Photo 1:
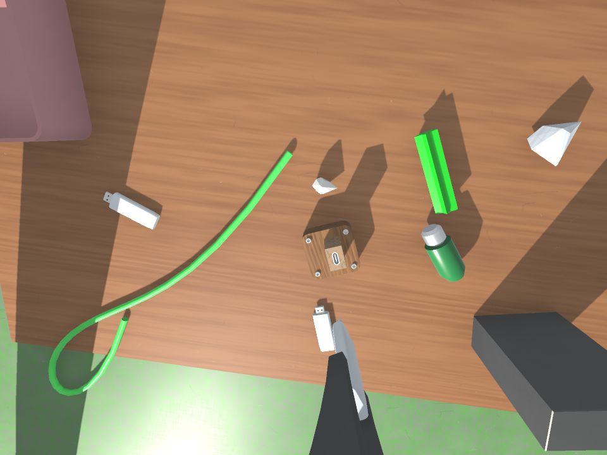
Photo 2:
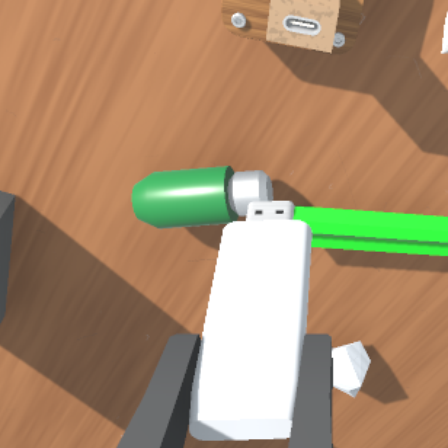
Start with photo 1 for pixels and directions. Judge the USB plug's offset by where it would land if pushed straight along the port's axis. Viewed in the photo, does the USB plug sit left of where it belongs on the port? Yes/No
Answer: Yes
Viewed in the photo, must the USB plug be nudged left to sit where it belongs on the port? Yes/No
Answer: No
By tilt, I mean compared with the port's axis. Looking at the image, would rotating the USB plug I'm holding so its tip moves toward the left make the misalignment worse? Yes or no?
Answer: Yes
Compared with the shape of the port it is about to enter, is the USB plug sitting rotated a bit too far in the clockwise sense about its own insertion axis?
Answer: No
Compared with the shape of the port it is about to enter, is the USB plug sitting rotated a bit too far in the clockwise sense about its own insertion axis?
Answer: No
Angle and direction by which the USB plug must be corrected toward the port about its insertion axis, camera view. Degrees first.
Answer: 12° clockwise
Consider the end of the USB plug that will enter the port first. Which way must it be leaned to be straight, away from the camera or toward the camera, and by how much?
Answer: Toward the camera, 2°
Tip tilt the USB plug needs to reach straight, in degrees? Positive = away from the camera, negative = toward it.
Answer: -2°
